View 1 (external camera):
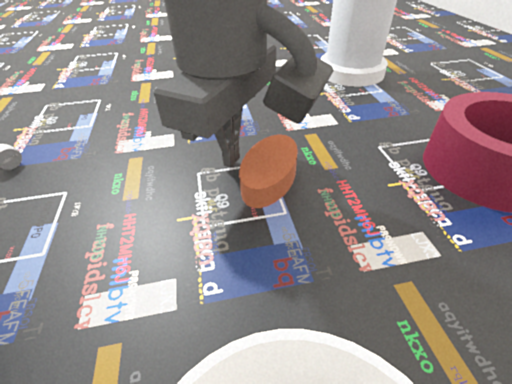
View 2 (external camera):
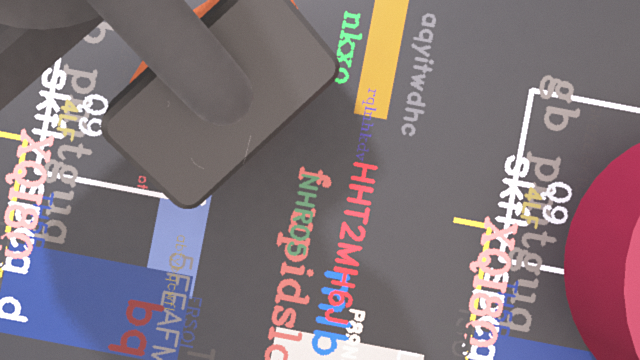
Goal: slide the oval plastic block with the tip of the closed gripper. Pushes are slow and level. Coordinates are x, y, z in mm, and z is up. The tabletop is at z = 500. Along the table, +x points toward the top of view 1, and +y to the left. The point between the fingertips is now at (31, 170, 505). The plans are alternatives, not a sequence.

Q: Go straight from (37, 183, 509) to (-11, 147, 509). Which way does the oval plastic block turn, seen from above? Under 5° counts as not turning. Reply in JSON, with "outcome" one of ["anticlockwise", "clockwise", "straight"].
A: {"outcome": "anticlockwise"}

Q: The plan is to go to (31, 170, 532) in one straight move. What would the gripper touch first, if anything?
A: Nothing

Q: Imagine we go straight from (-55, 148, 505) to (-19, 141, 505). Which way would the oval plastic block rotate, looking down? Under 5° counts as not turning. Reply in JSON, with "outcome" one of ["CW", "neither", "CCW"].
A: {"outcome": "neither"}

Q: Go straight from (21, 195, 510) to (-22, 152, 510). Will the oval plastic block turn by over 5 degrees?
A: Yes.

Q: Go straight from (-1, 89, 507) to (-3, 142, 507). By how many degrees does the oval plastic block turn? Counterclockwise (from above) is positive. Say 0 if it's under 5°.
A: -31

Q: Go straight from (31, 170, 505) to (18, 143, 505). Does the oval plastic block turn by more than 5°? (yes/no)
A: no
